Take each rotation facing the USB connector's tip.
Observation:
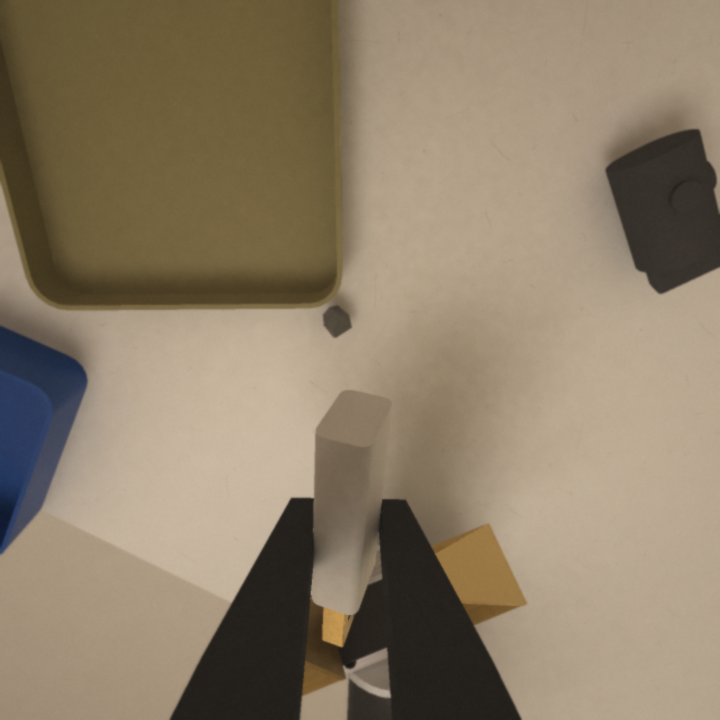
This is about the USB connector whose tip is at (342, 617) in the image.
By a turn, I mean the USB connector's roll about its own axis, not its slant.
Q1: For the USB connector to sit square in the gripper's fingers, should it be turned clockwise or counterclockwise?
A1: clockwise
